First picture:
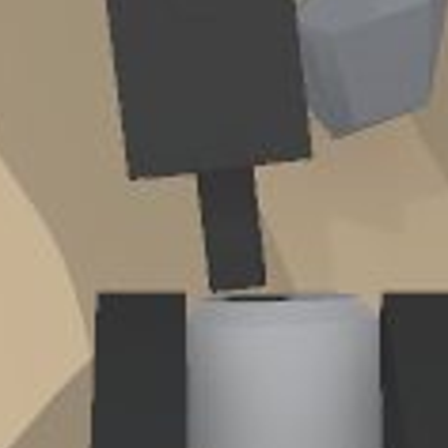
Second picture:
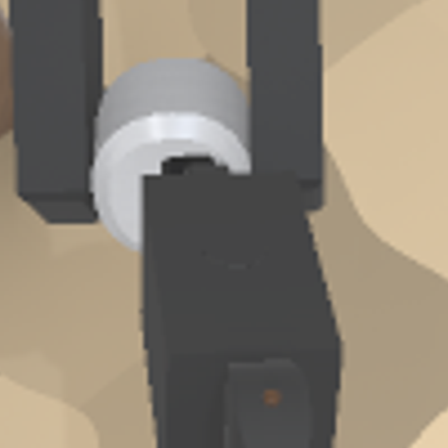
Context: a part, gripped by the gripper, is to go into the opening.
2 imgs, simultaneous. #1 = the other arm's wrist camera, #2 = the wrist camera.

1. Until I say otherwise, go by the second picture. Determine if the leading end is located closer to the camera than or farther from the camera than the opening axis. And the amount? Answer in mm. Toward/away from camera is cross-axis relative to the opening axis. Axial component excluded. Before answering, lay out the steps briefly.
The second picture: leading end at (205, 193), opening at (190, 190)
The first picture: leading end at (239, 287), opening at (258, 298)
Let g be the gap along the axis, d the offset away from the second picture's camera, and s the offset to the right in the second picture
s ≈ 1.8 mm
In the second picture it looks 0.4 mm out along the axis: 0.49 g + 0.87 d - 0.01 s = 0.4
In the first picture it looks 1.1 mm out along the axis: 1.0 g + 0.06 d = 1.1
Solving: g = 1.1 mm, d = -0.1 mm
Final answer: closer, 0.1 mm

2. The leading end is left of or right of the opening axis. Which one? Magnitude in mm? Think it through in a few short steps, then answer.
Leading end at (205, 193), opening at (190, 190)
Gap along the axis ≈ 1.1 mm
Pushed straight in, it lands at (205, 188)
Its miss has a component of 15.4 px right
Scale that way ≈ 8.72 px/mm
Offset = 15.4 / 8.72 = 1.8 mm
Final answer: right, 1.8 mm

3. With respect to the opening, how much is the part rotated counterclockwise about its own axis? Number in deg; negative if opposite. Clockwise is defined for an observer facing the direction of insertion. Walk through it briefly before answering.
Across its leading end, its midline runs from (183, 194) to (228, 193)
Matched to the opening, that would run from (183, 197) to (228, 190)
So it's rolled about 8° clockwise
Final answer: -8

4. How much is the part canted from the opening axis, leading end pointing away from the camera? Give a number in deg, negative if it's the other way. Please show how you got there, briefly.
If it were straight, the part would be seen about 29° from end-on
It's seen about 29° from end-on
Its back end leans 29 - 29 = 0°
Final answer: 0
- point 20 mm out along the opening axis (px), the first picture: (252, 86)
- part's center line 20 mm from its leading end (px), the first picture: (213, 77)
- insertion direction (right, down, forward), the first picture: [0.03, 0.99, 0.10]
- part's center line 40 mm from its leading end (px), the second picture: (244, 392)
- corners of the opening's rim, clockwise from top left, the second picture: (158, 158), (214, 152), (221, 221), (167, 227)
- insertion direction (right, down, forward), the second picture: [0.03, -0.69, 0.72]
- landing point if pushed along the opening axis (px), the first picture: (239, 298)

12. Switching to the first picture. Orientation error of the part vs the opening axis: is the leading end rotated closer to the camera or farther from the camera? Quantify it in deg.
farther, 1 degree
